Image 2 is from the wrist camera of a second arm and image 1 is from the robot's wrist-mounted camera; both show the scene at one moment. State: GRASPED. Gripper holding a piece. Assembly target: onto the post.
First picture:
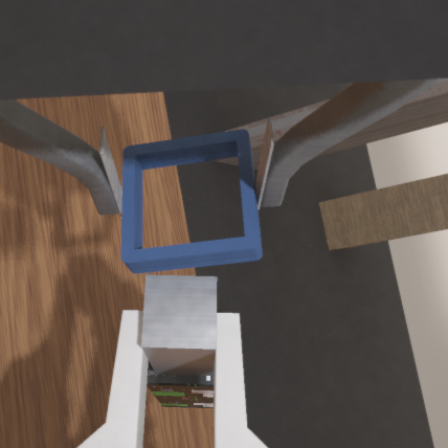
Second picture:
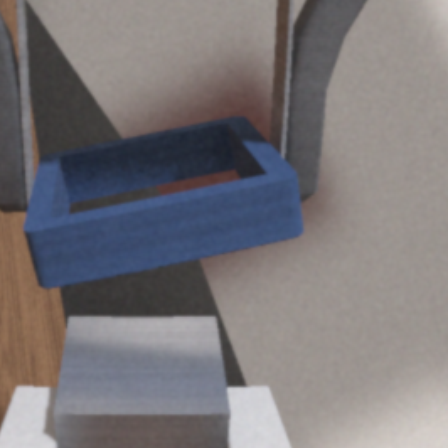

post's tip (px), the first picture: [179, 311]
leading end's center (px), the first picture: [192, 207]
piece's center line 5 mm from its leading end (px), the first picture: [189, 199]
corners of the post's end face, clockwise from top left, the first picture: [145, 274], [217, 276], [215, 349], [141, 347]
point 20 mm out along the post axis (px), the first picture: [177, 292]
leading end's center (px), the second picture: [160, 216]
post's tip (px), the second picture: [142, 361]
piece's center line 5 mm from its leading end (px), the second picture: [154, 186]
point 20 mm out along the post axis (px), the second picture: [142, 216]
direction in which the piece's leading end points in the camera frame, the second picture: [0.19, 0.94, 0.29]
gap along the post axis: 6.5 mm
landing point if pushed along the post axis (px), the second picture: [160, 253]
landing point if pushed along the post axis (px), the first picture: [193, 216]
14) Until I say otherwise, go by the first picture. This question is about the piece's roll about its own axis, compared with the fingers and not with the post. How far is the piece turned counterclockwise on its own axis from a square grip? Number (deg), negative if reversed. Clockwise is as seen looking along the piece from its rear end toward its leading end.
-0.5
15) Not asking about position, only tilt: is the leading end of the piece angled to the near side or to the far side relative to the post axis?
near side
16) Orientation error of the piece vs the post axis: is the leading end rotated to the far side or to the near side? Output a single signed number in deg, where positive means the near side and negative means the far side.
5.5
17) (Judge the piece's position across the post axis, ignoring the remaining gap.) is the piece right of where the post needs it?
yes
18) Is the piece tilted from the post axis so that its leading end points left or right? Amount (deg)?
10.2 deg right
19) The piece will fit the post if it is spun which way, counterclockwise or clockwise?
clockwise
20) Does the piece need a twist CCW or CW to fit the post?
It needs a 4.5° twist CW.
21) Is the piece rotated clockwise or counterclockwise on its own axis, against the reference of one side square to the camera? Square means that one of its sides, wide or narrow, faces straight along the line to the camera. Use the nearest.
clockwise
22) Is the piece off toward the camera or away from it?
away
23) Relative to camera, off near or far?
Far
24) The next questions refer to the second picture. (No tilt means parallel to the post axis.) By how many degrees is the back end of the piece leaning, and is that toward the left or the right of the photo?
10.8°, toward the left.
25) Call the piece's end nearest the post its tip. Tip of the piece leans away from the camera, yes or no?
No
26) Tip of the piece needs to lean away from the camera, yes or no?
Yes
